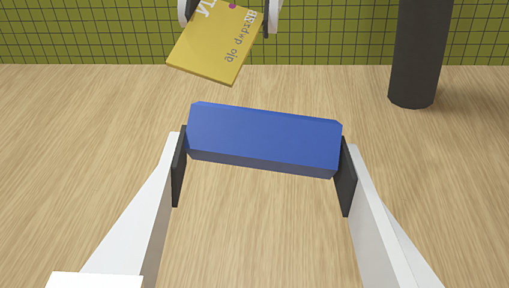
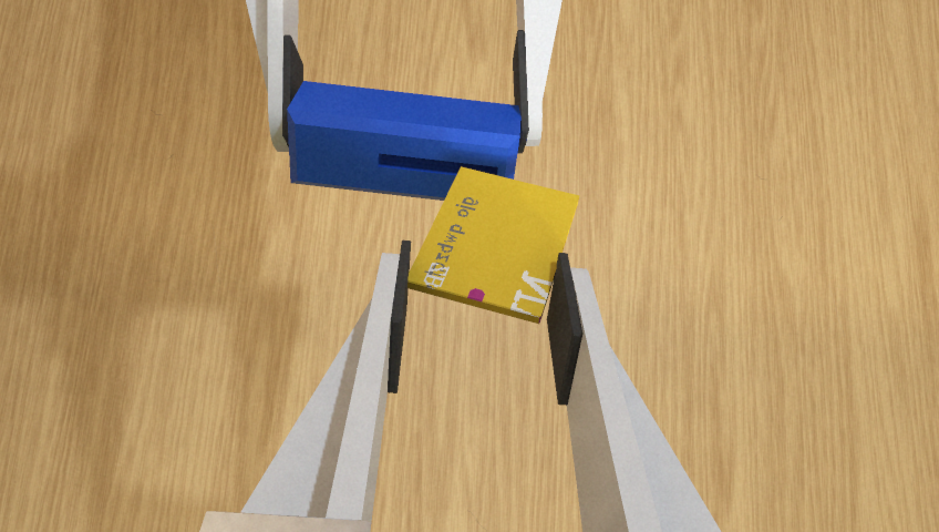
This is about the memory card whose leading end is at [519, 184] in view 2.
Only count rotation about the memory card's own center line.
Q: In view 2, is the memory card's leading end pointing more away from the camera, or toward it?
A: away
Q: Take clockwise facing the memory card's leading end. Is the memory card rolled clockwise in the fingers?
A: yes
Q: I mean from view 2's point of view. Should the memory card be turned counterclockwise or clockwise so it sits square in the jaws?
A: clockwise
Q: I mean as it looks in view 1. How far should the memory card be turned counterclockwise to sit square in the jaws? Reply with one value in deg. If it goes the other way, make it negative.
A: 2
